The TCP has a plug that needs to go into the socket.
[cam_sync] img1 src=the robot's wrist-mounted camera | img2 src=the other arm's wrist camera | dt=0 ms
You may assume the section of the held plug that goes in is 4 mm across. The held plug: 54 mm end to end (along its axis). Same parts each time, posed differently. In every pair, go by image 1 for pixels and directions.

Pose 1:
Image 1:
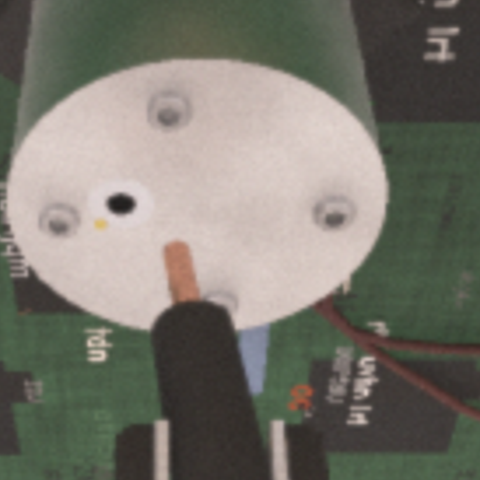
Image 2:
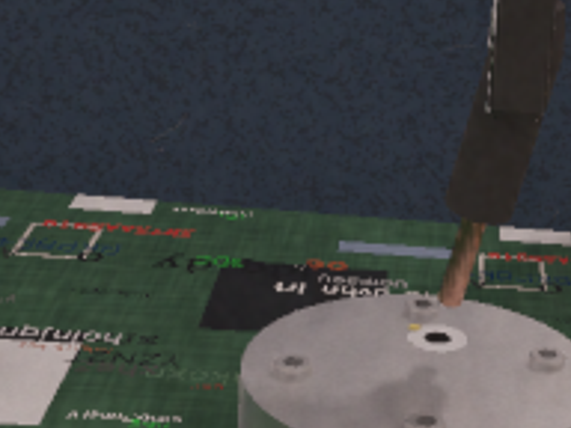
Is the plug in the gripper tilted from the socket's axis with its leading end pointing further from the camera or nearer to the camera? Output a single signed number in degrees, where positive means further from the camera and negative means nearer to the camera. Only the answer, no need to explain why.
10
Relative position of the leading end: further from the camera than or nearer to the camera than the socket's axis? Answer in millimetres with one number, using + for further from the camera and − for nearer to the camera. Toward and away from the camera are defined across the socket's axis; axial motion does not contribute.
-1.2
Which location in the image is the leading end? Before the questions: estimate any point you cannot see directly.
(175, 249)
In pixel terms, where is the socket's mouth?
(120, 204)

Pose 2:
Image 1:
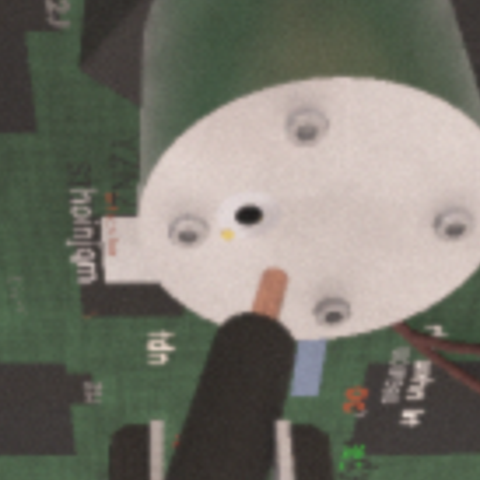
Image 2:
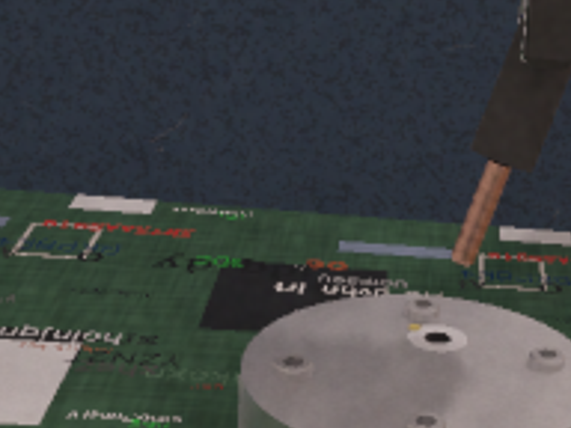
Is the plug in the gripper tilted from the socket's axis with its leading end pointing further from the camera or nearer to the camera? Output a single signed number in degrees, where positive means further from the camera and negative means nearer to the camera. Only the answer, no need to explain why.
18
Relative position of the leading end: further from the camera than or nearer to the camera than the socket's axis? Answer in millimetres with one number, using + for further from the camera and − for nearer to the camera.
-2.1
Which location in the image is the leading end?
(275, 277)
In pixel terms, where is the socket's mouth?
(249, 215)

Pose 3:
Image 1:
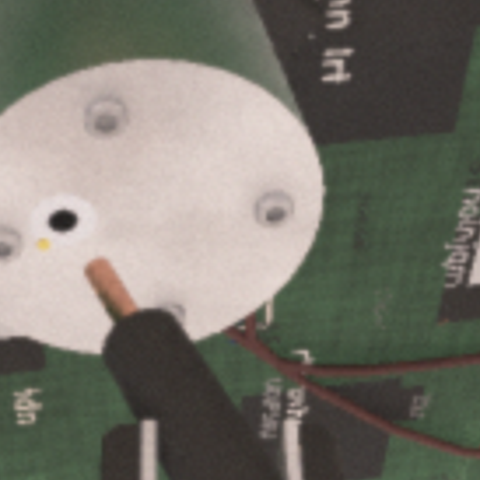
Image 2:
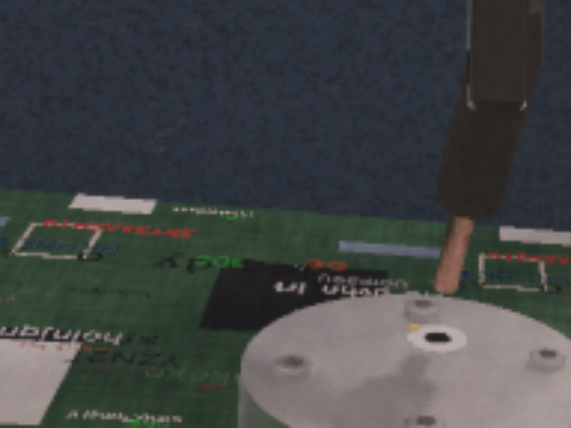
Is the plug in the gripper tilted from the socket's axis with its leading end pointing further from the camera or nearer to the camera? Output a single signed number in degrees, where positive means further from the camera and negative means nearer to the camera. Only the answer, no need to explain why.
7
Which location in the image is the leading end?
(96, 267)
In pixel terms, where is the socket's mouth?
(62, 220)
